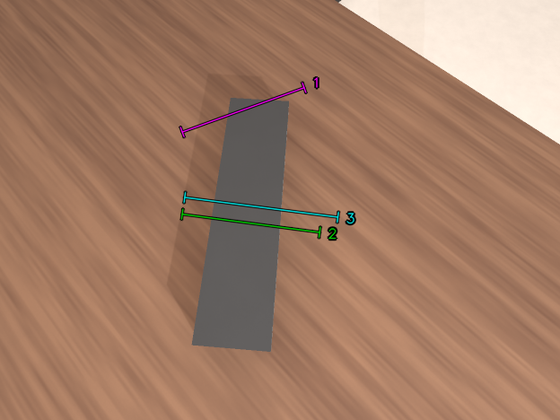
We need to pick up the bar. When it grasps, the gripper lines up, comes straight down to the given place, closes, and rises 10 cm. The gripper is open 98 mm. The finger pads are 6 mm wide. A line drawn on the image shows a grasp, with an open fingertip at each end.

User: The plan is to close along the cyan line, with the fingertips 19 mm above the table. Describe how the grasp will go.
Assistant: It's held firmly, and lifts cleanly.
